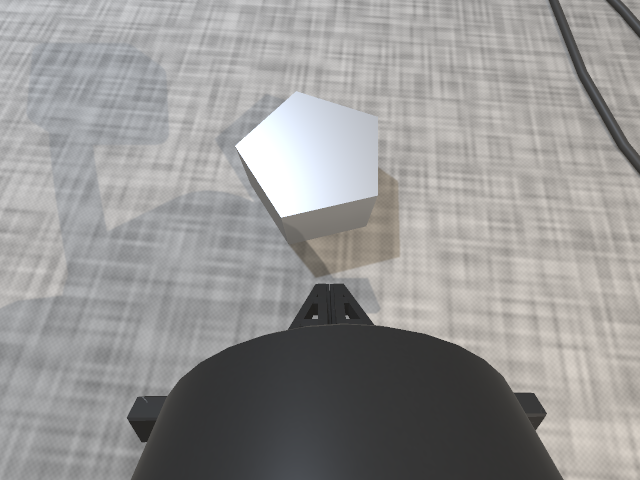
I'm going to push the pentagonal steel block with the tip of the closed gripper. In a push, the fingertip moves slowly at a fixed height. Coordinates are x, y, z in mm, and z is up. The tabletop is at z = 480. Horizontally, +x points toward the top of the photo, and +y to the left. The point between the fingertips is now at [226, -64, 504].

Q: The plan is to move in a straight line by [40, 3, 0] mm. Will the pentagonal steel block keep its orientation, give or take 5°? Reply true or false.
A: true

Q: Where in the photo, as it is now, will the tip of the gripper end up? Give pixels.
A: [320, 197]

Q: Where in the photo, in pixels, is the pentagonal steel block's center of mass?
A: [314, 171]

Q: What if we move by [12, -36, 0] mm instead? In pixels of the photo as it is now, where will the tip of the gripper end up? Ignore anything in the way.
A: [419, 258]
